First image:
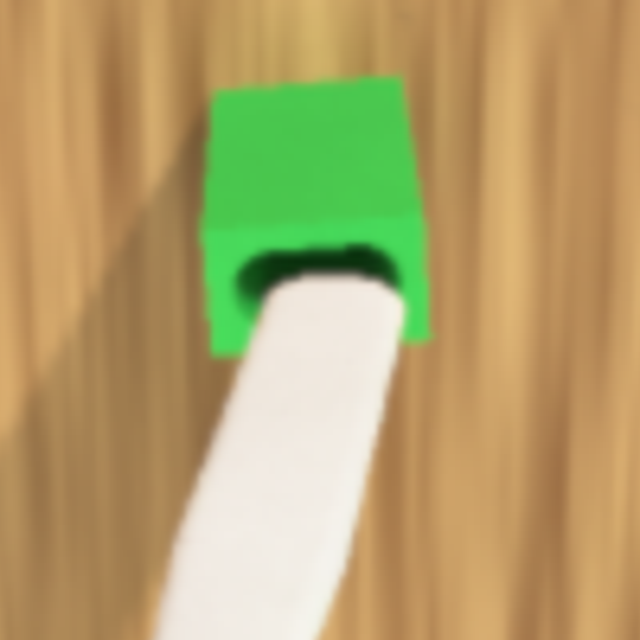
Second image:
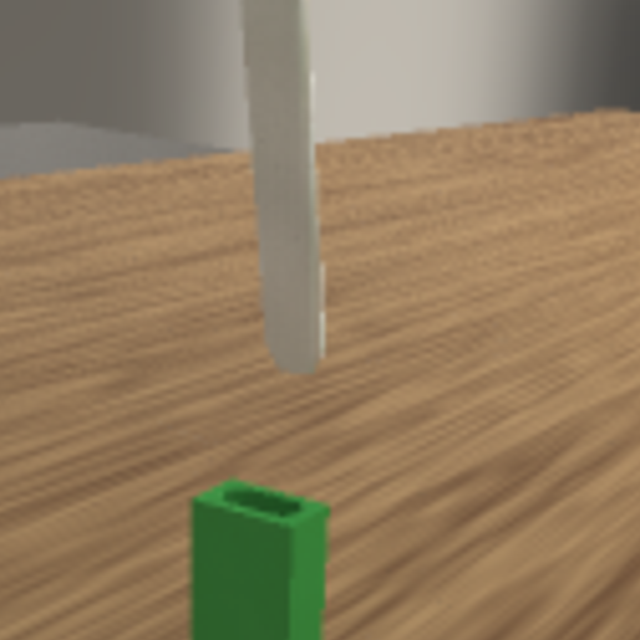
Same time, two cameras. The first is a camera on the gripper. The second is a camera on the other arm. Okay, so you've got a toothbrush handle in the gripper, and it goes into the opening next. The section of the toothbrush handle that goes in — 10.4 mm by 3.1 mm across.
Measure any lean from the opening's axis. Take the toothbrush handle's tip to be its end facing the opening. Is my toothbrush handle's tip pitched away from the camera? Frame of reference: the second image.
No.

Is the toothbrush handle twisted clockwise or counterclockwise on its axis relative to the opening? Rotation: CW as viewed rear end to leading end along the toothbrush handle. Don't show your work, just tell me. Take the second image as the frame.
clockwise

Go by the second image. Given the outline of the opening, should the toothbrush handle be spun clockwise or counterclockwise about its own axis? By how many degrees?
counterclockwise, 5 degrees

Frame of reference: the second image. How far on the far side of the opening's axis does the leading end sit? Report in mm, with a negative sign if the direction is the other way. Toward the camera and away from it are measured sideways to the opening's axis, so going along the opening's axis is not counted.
4.2

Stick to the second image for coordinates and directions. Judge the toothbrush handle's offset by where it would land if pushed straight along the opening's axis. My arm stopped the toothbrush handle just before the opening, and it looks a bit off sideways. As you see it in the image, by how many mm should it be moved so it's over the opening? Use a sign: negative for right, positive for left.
+4.8 mm

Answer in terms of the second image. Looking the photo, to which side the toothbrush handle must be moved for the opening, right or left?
Left

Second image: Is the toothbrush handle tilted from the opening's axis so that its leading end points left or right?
right

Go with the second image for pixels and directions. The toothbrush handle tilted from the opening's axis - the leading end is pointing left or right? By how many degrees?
right, 6 degrees
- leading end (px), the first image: (340,290)
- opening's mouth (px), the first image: (316,286)
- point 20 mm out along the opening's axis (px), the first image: (320,370)
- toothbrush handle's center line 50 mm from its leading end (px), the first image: (255,567)
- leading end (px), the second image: (296,371)
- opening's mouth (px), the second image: (260,501)
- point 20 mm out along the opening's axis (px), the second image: (264,374)
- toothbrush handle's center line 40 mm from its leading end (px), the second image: (278,81)
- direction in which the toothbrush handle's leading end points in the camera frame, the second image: [0.04, 0.91, 0.41]
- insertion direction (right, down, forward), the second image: [-0.07, 0.89, 0.46]
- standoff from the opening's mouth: 19.5 mm
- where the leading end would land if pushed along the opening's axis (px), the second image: (292,493)
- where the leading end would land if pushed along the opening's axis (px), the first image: (335,214)

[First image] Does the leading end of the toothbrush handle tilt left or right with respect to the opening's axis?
right

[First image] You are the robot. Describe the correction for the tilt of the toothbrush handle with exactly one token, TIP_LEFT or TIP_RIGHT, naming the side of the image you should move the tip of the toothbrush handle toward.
TIP_LEFT
